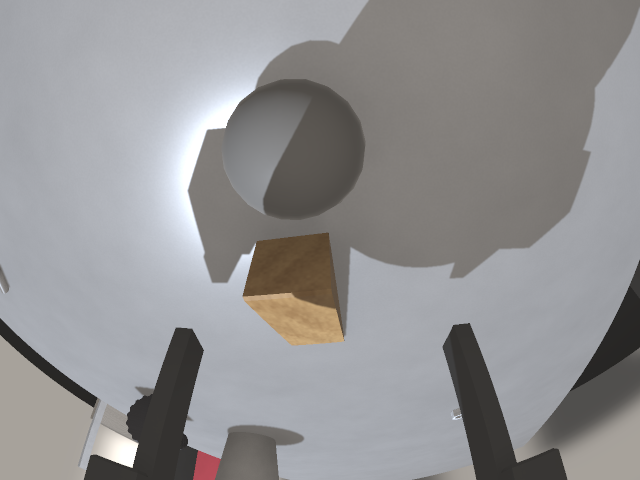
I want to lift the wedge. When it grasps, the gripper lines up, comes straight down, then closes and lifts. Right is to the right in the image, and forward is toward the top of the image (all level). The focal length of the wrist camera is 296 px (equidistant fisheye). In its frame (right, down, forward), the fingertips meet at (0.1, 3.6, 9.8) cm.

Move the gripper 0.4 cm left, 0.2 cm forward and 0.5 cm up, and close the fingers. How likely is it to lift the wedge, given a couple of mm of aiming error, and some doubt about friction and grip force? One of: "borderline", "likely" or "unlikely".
unlikely
